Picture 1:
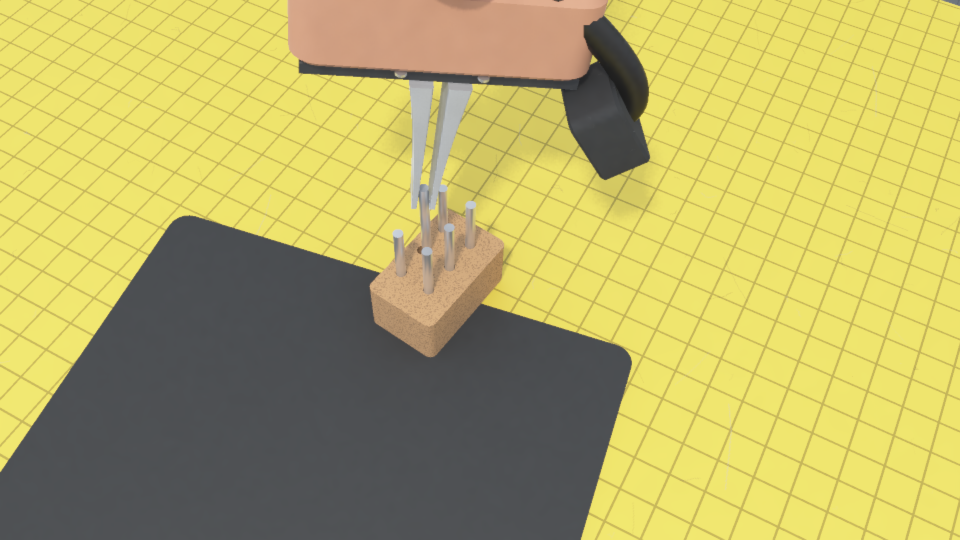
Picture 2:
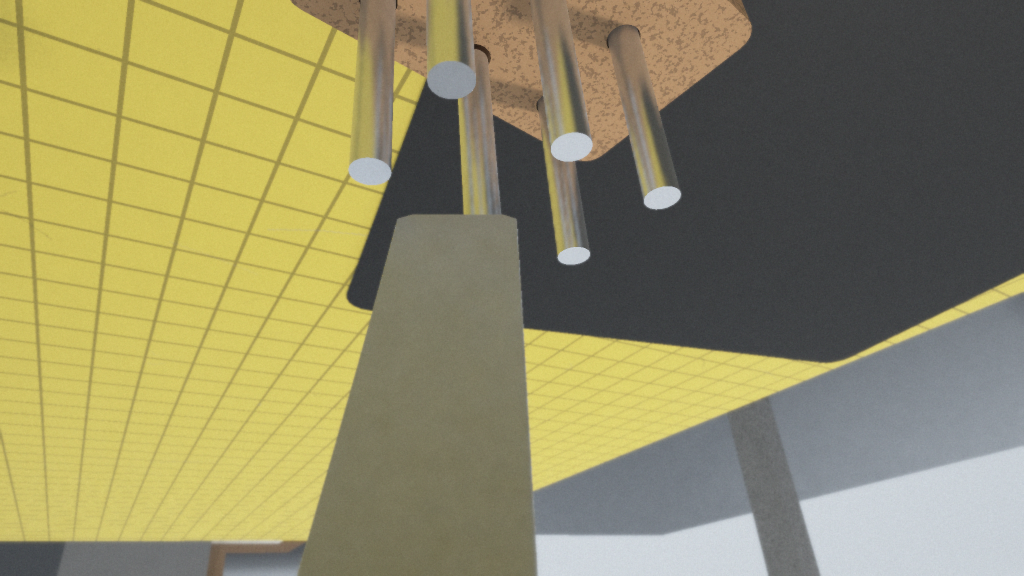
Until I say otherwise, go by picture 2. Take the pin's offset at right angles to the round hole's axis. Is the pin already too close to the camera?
Yes
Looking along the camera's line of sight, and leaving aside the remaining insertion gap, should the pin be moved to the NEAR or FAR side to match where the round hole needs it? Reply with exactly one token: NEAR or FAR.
FAR
